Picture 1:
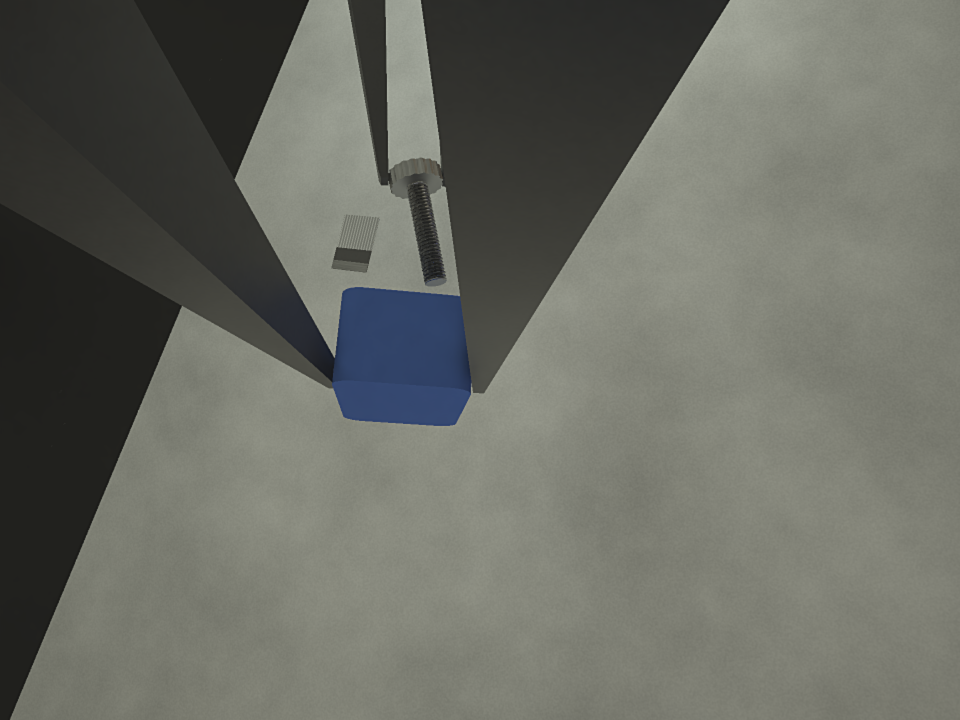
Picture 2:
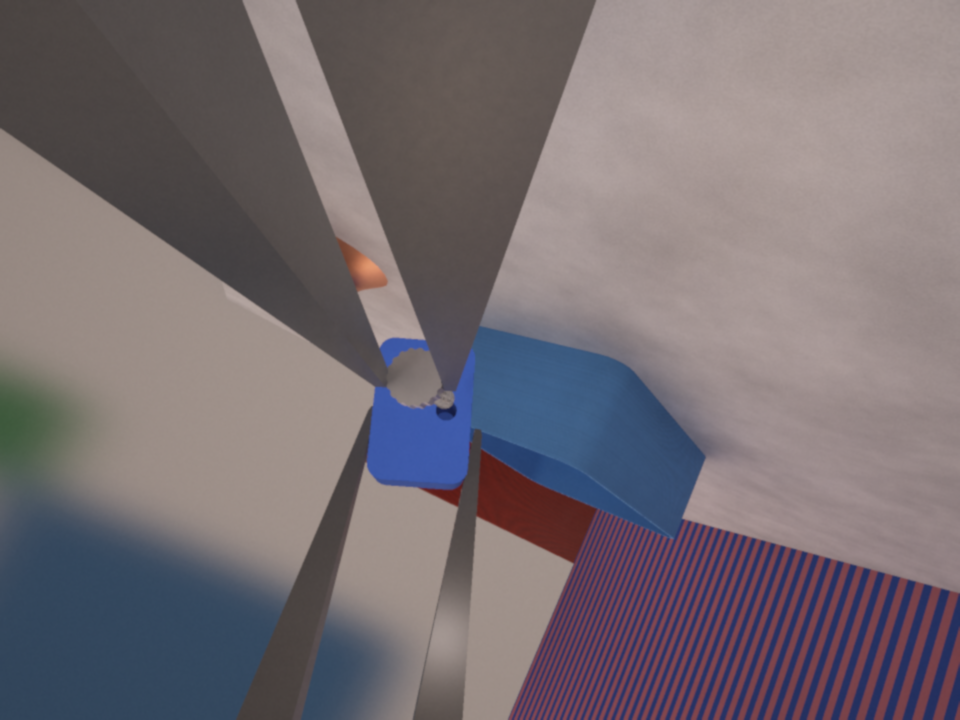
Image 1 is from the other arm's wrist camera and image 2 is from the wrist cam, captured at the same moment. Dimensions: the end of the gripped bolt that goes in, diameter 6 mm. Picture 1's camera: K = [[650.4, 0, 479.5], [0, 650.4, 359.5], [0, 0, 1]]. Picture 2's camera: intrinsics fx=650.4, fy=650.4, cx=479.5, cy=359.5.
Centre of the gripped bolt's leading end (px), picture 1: [436, 282]
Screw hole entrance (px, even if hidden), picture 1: [436, 326]
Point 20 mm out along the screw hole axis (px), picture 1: [441, 254]
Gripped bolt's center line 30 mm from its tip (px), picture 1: [415, 177]
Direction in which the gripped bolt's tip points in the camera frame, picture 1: [0.20, 0.96, -0.19]
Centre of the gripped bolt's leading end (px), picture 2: [444, 398]
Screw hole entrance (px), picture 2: [446, 410]
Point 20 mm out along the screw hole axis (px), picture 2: [448, 396]
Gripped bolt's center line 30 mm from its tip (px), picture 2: [416, 378]
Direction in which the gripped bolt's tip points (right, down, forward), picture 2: [0.18, 0.22, 0.96]
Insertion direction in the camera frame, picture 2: [-0.07, 0.27, 0.96]
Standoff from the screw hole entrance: 12.3 mm
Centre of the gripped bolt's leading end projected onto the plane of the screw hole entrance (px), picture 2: [443, 407]
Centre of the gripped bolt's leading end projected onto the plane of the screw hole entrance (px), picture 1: [433, 327]
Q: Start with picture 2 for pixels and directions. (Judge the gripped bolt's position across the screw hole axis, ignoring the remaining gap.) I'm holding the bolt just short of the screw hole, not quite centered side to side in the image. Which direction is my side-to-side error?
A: Leftward.
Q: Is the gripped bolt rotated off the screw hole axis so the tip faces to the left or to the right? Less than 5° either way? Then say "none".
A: Right
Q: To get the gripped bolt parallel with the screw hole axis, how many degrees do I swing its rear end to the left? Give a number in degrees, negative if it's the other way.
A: -14
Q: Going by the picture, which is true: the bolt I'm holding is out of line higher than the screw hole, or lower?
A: higher
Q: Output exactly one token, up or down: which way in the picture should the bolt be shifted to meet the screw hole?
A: down
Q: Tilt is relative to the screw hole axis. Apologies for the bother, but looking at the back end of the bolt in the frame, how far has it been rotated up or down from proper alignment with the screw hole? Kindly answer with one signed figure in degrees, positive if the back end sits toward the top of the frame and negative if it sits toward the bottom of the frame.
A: -3°
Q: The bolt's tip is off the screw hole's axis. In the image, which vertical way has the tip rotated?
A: Up
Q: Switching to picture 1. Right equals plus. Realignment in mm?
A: 0.8 mm
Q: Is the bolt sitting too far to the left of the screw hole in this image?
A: Yes
